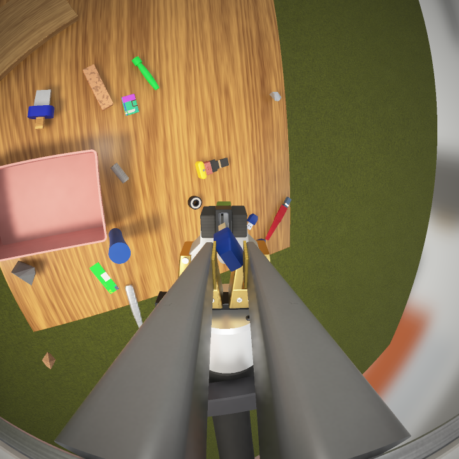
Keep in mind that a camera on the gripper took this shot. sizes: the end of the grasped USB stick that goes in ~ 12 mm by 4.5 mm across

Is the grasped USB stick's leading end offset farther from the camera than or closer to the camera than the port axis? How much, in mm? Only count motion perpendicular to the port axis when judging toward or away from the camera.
farther, 2.3 mm
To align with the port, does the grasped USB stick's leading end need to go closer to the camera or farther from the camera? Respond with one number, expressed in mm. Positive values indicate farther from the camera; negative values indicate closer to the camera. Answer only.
-2.3
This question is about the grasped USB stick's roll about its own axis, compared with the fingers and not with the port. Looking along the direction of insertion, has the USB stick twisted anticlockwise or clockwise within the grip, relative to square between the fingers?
anticlockwise
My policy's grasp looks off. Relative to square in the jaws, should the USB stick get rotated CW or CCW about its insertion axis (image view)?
CW
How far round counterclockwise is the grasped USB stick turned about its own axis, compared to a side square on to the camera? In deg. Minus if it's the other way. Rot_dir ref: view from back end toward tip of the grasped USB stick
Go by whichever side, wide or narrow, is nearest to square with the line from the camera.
22.3
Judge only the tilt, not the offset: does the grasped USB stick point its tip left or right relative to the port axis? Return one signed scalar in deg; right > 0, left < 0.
-3.8
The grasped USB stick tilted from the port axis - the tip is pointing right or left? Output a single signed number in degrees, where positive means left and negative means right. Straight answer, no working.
3.8
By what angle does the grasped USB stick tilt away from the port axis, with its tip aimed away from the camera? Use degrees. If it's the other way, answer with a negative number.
-9.8
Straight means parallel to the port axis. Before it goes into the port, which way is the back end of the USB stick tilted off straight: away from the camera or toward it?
The back end is tilted 9.8° away from the camera.
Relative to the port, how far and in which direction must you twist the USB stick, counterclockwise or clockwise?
Twist it 29.2° clockwise.
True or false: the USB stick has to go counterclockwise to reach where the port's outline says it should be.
False.
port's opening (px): [223, 223]
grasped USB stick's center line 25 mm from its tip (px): [230, 255]
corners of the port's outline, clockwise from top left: [219, 213], [227, 213], [228, 233], [219, 234]
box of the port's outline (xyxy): [219, 213, 228, 234]
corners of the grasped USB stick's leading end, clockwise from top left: [217, 225], [224, 221], [235, 238], [228, 241]
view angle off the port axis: 14.8°
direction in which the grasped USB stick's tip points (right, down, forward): [-0.08, -0.42, 0.90]
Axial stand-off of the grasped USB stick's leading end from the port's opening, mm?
Unclear when looking along the axis: probably 0 to 13 mm. A side view would settle it.
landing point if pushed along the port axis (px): [226, 227]
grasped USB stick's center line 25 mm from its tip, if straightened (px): [226, 247]
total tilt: 10.5°
